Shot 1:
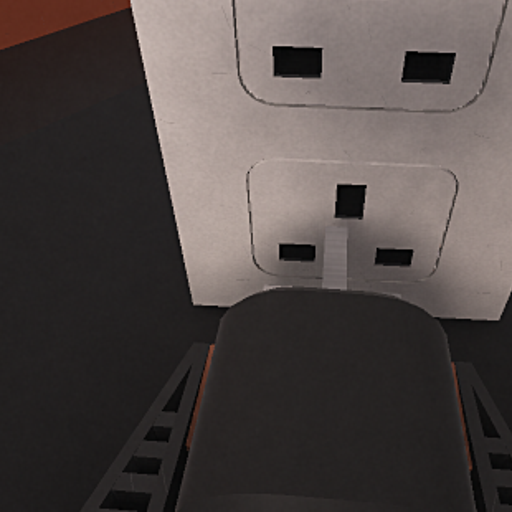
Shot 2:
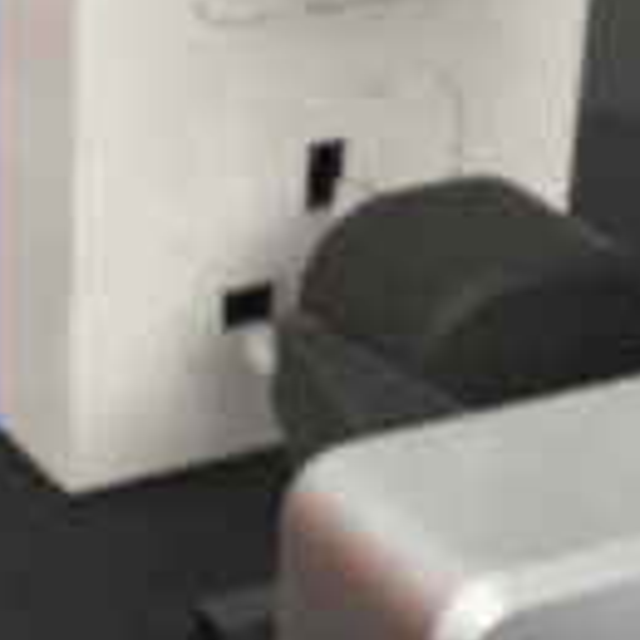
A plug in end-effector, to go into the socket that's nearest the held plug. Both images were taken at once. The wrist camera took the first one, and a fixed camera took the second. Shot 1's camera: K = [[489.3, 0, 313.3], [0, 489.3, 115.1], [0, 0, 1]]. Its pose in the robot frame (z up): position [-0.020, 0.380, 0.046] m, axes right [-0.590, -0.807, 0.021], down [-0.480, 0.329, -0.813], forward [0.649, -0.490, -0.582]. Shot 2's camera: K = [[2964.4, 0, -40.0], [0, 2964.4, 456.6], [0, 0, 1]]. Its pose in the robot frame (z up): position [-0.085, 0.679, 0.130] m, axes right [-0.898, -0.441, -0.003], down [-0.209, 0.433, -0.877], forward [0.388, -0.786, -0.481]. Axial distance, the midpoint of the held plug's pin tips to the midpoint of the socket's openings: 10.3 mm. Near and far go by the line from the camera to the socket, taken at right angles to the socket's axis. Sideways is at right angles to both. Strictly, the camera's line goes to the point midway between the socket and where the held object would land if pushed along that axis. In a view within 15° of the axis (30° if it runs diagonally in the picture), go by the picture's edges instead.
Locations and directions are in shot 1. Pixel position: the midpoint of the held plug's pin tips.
[333, 264]
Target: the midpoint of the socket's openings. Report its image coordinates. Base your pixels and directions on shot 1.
[347, 226]
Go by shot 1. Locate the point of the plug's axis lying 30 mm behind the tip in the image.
[327, 429]
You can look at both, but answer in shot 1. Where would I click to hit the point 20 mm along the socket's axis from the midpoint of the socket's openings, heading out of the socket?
[349, 310]
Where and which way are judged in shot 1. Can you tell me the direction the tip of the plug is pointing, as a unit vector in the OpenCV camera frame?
[0.06, -0.57, 0.82]
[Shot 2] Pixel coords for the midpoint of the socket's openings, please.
[321, 226]
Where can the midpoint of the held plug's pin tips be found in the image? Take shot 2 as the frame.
[343, 257]
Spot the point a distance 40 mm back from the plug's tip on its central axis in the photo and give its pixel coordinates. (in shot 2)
[513, 382]
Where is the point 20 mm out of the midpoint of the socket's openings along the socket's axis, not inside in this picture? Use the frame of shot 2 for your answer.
[402, 284]
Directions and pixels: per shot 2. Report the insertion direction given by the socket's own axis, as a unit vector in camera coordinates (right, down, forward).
[-0.43, -0.43, 0.79]
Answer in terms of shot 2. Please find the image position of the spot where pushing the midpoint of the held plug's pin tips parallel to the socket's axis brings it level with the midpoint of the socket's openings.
[303, 228]
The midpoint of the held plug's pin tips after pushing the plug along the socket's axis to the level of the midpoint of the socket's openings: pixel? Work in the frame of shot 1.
[334, 225]
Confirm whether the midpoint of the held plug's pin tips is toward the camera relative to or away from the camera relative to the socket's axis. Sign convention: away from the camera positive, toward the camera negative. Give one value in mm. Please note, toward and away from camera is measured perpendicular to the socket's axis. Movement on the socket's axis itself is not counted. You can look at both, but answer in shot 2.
-2.5
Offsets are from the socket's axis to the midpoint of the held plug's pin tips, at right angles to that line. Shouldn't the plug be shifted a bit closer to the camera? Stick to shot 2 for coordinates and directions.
No
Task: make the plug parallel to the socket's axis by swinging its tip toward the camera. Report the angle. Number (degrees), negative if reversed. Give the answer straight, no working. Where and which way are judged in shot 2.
1
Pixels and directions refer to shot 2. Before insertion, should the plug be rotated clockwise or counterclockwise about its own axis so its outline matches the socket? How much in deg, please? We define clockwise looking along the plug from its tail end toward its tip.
0°
